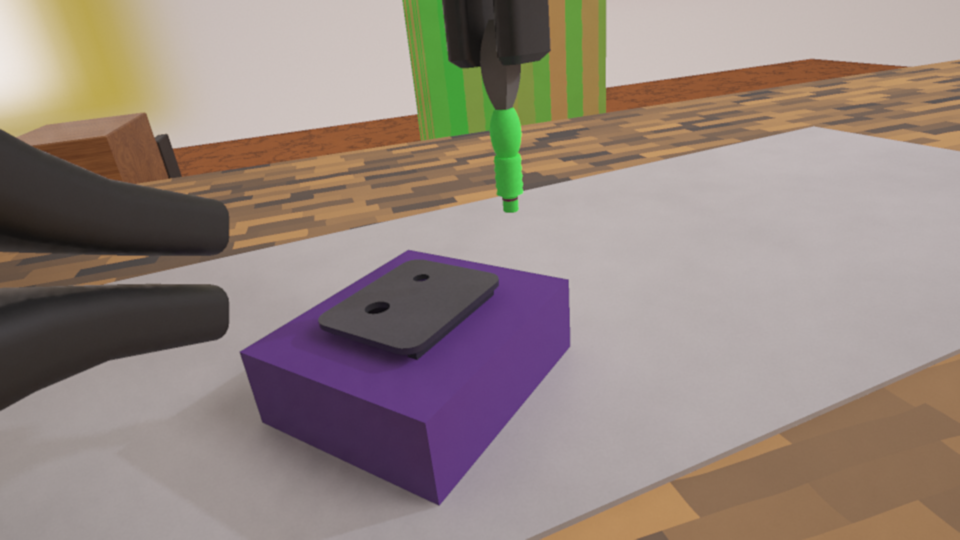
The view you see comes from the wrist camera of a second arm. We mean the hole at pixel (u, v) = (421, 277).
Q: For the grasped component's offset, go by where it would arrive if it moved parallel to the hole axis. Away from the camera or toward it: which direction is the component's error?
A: Toward the camera.
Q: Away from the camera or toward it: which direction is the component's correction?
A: Away from the camera.
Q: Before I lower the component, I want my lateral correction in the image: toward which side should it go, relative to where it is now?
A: The left.
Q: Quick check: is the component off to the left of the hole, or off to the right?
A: It's off to the right.
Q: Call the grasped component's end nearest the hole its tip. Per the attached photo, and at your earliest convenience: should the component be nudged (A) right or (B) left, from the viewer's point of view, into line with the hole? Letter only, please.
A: B
